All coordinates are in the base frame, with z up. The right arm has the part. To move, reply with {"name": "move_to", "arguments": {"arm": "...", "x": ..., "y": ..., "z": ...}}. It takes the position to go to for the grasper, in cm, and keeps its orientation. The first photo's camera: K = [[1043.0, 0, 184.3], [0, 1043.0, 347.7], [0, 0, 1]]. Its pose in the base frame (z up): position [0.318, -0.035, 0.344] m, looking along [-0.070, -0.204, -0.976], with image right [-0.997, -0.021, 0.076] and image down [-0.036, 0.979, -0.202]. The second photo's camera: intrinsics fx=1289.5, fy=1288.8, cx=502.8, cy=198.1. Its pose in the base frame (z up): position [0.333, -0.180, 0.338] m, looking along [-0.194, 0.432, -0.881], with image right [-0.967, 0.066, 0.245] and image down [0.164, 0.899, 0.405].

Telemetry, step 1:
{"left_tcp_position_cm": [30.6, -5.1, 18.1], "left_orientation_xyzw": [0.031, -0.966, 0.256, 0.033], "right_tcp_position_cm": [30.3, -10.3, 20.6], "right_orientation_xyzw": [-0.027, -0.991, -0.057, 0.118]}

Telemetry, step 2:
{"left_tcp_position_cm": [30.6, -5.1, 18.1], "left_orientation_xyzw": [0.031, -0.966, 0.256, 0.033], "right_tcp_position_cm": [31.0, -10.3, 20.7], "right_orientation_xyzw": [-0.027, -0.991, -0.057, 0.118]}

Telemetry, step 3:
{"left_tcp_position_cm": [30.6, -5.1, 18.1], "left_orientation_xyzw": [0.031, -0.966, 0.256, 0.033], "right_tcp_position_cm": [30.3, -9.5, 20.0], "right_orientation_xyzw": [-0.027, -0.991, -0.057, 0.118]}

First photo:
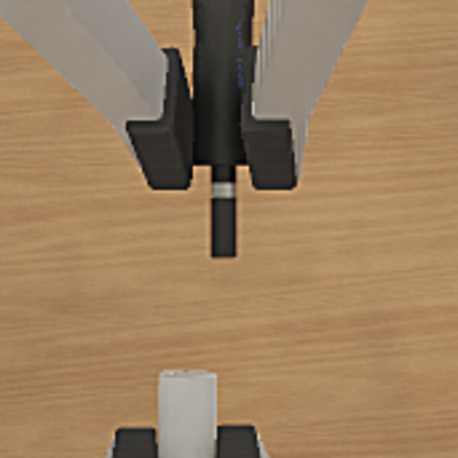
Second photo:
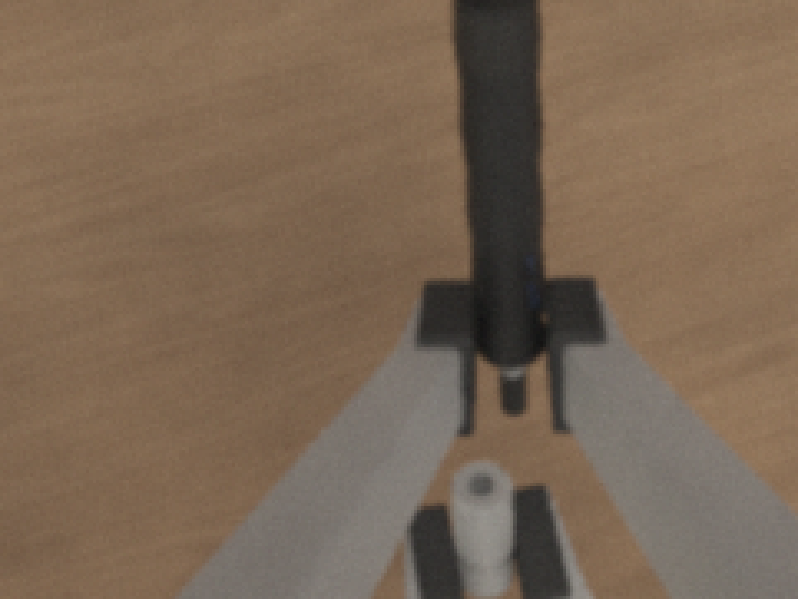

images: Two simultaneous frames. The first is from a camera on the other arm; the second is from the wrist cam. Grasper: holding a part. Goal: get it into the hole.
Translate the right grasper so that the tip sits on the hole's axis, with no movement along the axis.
{"name": "move_to", "arguments": {"arm": "right", "x": 30.8, "y": -9.5, "z": 19.9}}

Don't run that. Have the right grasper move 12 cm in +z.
{"name": "move_to", "arguments": {"arm": "right", "x": 30.3, "y": -9.5, "z": 32.0}}

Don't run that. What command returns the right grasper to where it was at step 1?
{"name": "move_to", "arguments": {"arm": "right", "x": 30.3, "y": -10.3, "z": 20.6}}
